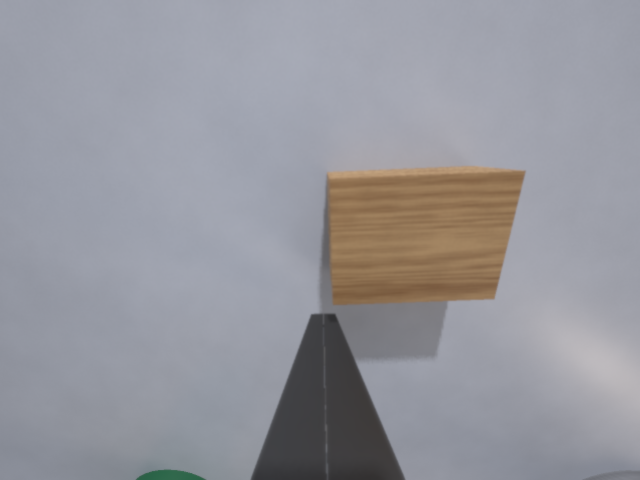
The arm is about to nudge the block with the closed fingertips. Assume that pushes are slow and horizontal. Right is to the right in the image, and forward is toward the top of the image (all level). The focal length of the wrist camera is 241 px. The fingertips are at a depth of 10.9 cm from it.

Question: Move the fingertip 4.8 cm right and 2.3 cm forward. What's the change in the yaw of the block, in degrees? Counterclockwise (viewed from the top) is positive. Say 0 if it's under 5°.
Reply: 12
